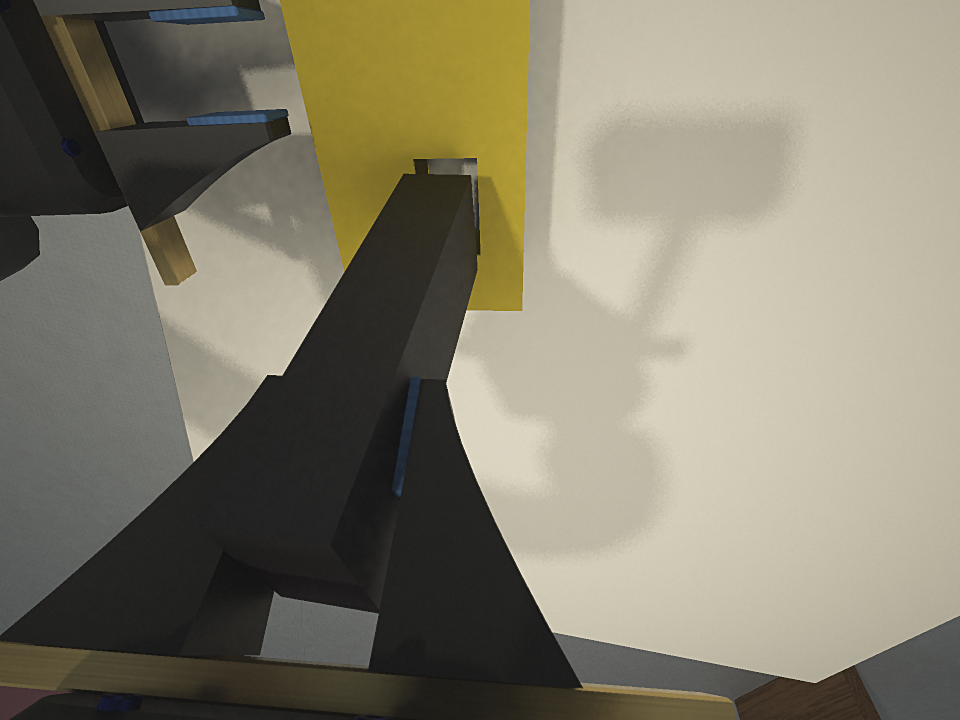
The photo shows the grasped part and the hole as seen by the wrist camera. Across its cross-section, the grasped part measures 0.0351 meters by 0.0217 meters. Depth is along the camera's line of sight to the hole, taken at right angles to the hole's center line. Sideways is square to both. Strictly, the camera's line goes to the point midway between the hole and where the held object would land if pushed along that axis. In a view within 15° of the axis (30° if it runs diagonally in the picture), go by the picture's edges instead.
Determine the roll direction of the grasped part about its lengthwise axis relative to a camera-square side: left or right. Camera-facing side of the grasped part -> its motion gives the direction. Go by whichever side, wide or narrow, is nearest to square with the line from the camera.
Left
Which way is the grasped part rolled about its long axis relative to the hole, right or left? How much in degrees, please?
0°
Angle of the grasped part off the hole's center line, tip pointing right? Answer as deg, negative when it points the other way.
1
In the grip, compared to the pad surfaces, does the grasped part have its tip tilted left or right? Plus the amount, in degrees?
5° right
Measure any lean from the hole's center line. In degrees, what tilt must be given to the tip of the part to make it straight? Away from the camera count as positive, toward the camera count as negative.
+11°
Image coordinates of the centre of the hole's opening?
(448, 210)
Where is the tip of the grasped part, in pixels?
(443, 224)
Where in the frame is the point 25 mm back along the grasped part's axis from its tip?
(425, 268)
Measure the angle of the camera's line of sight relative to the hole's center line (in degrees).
21
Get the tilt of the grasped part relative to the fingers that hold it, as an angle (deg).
11
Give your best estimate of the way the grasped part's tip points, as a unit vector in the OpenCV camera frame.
[0.16, -0.73, 0.67]
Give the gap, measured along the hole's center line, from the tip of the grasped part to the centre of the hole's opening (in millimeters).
14.0
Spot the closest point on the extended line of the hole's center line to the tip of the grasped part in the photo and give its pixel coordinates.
(443, 224)
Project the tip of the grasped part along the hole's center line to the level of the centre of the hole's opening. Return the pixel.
(448, 210)
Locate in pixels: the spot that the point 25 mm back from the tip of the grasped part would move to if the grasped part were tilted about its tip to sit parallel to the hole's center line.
(431, 256)
